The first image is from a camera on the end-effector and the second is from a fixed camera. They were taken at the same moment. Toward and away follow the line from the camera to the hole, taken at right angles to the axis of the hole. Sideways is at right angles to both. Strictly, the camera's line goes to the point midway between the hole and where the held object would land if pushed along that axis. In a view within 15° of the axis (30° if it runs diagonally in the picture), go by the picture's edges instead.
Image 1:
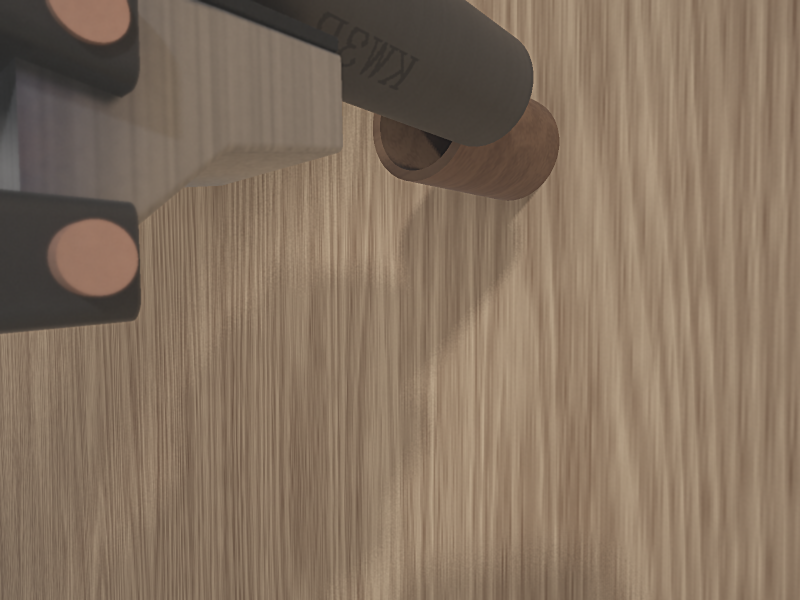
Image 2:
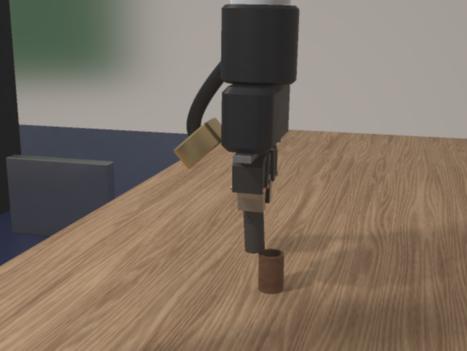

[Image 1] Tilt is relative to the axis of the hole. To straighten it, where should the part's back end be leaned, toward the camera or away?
It should be leaned away from the camera.

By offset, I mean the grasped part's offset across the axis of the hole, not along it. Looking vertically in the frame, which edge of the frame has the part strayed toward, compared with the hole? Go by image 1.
The top edge

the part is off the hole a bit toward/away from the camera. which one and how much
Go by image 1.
toward, 13.0 mm

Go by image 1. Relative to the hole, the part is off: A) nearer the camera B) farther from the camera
A

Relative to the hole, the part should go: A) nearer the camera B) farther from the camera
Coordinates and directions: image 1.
B
